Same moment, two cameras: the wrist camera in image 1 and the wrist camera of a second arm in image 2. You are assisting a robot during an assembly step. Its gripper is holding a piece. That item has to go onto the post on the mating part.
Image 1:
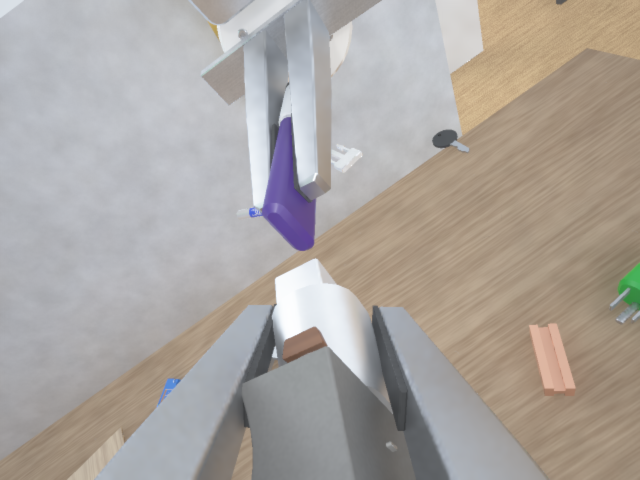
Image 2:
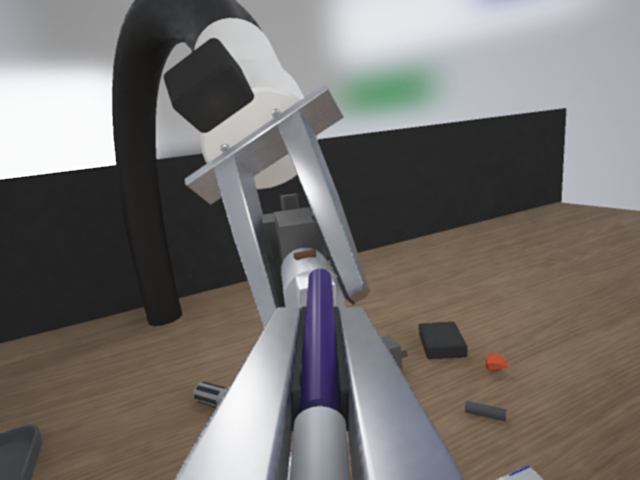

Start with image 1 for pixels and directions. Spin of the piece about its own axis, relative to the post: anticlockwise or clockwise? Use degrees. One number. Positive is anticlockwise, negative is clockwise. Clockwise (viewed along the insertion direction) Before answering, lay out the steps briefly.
Across its leading end, its midline runs from (297, 305) to (338, 285)
Matched to the post, that would run from (299, 306) to (337, 284)
So it's rolled about 5° clockwise
Answer: -5
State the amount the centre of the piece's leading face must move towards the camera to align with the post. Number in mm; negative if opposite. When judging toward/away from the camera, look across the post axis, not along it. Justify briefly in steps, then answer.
Image 1: leading end at (317, 295), post at (288, 232)
Image 2: leading end at (320, 318), post at (320, 295)
Let g be the gap along the axis, d the offset away from image 1's camera, and s the offset to the right in image 1
s ≈ 9.5 mm
In image 1 it looks 16.6 mm out along the axis: 0.69 g + 0.72 d - 0.05 s = 16.6
In image 2 it looks -8.2 mm out along the axis: 0.5 g - 0.69 d - 0.52 s = -8.2
Solving: g = 11.3 mm, d = 12.9 mm
Answer: 12.9
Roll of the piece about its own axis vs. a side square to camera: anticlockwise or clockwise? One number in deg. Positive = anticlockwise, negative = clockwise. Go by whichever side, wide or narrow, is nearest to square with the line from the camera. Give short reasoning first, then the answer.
Across its leading end, its midline runs from (297, 305) to (338, 285)
Square to the camera, that would run from (295, 300) to (340, 290)
So it's rolled about 20° anticlockwise
Answer: 20
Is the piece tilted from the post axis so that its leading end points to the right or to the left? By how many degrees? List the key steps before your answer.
Leading end at (317, 295)
30 mm back along its center line: (338, 396)
If it were straight, that would be at (314, 403)
The difference has a component of 22.1 px to the right
At about 4.51 px/mm, that's 22.1 / 4.51 = 4.9 mm
Its tail end leans asin(4.9 / 30) = 9° that way, so its leading end points to the left
Answer: left, 9 degrees
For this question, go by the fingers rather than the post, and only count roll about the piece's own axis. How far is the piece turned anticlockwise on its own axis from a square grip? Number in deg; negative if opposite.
28
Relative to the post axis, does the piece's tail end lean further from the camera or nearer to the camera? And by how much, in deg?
nearer, 7 degrees
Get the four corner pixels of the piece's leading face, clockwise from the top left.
(273, 278), (316, 256), (356, 310), (319, 327)
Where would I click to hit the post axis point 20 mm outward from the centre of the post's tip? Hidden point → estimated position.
(281, 289)
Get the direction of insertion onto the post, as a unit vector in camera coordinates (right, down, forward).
[0.02, -0.70, 0.72]
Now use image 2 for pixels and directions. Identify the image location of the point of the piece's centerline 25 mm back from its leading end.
(308, 285)
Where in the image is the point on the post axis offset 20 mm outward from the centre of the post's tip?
(320, 267)
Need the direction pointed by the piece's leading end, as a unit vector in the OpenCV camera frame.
[0.20, 0.35, -0.92]
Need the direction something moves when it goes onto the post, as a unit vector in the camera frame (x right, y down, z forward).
[0.00, 0.37, -0.93]
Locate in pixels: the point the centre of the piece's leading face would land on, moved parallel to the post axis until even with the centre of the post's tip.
(320, 337)
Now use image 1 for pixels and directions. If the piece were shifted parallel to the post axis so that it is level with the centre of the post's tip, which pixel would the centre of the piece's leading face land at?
(318, 265)
